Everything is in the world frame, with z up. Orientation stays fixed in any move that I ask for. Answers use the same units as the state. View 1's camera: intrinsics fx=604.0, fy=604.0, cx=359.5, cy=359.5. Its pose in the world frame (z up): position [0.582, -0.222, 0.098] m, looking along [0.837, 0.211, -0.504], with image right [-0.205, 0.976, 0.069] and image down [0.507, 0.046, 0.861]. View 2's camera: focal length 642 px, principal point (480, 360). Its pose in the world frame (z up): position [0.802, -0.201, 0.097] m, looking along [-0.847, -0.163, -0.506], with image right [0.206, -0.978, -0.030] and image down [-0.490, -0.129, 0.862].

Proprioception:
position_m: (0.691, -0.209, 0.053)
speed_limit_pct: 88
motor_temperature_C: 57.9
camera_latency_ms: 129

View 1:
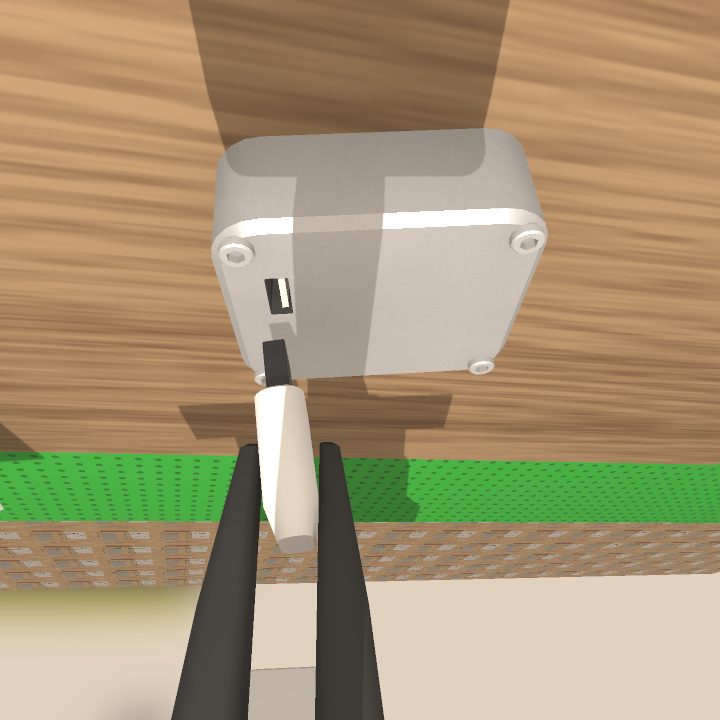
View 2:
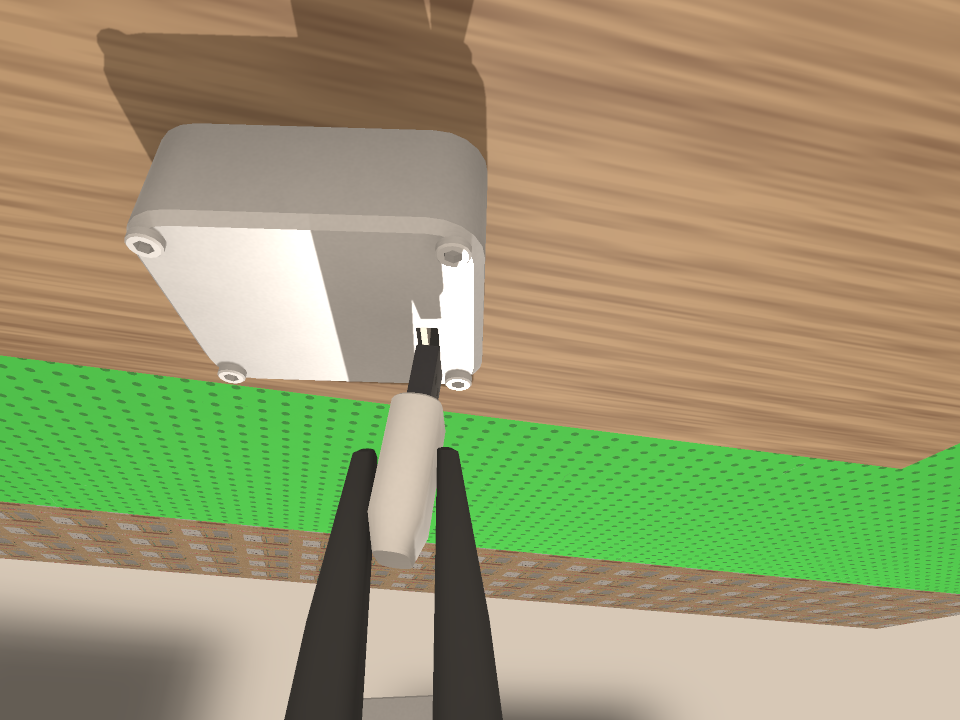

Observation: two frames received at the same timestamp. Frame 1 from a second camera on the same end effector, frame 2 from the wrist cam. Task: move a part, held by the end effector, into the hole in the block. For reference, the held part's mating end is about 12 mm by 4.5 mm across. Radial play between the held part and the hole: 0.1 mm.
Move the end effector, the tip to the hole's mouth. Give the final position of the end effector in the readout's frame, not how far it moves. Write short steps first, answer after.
Now at (0.691, -0.209, 0.053)
Move by (-0.008, 0.000, -0.009)
x: 0.691 - 0.008 = 0.683
y: -0.209 + 0.000 = -0.209
z: 0.053 - 0.009 = 0.044
So: (0.683, -0.209, 0.044)
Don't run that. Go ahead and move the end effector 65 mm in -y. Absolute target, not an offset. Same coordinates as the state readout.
(0.691, -0.274, 0.053)
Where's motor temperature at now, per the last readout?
57.9 C
